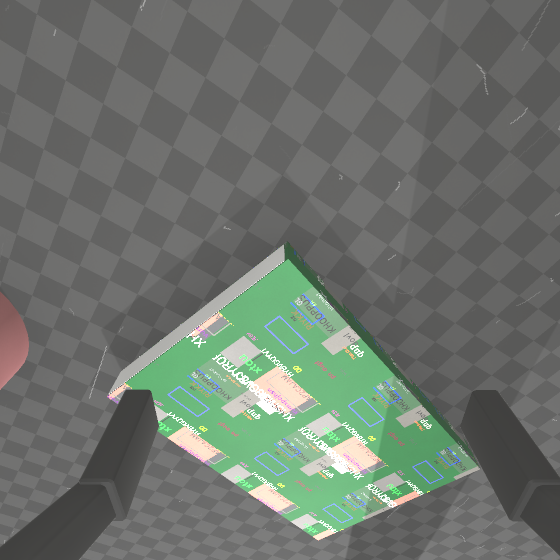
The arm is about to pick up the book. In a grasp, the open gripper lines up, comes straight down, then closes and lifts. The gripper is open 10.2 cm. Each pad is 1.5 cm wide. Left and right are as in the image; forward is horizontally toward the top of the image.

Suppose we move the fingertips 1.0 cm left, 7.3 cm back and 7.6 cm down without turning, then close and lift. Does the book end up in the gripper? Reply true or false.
false

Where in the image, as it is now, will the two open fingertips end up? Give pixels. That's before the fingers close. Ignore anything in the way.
(196, 396) and (363, 396)
